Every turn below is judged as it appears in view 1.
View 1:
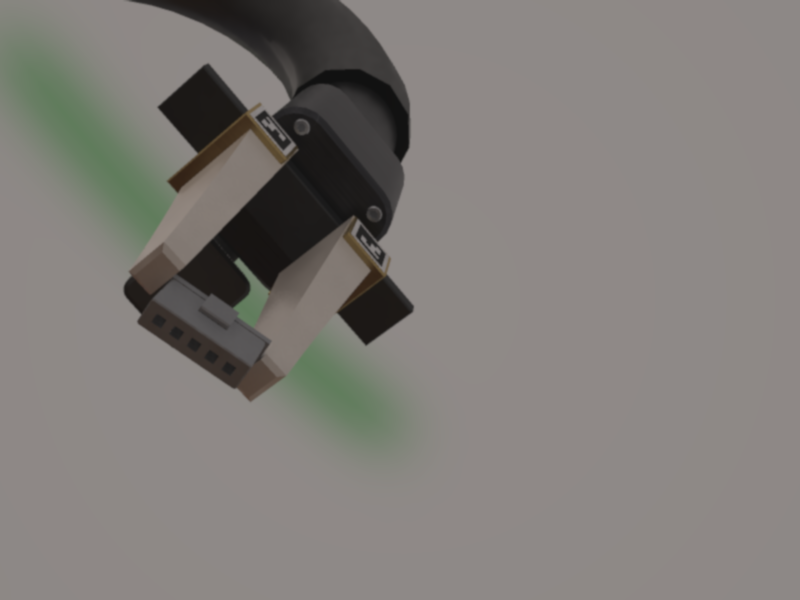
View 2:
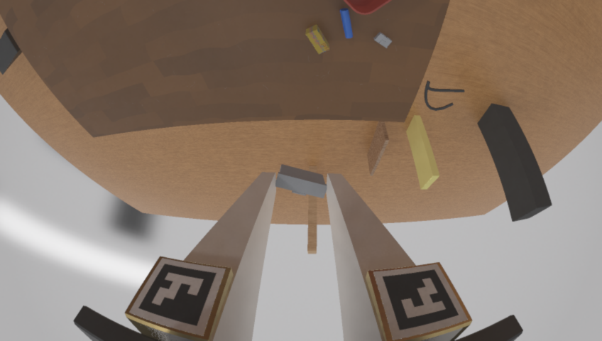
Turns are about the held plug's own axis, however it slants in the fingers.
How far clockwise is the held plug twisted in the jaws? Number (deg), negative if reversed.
-15
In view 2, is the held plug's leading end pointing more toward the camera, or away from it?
away
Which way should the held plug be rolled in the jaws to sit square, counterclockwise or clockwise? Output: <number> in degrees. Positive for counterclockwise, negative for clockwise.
-15
